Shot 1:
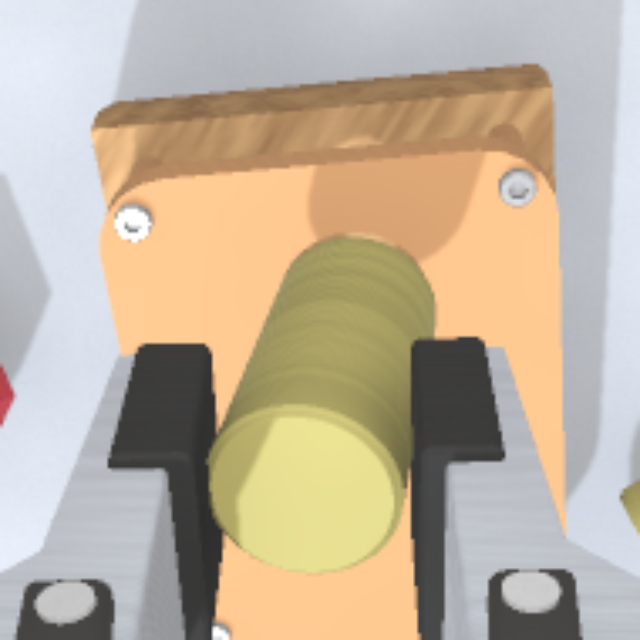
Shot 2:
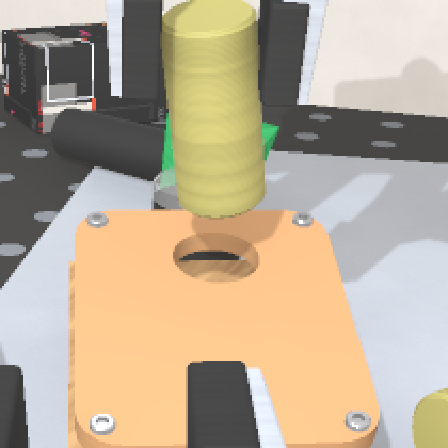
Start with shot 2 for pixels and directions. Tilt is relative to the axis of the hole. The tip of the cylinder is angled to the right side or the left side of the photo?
It is angled to the right side.
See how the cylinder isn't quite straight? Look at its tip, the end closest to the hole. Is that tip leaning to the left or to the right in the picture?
Right
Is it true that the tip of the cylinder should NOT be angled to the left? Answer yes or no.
no
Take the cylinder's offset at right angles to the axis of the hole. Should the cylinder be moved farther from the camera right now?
No
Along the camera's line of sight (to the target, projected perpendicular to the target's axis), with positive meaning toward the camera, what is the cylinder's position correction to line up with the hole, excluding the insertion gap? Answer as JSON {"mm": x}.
{"mm": 5.6}
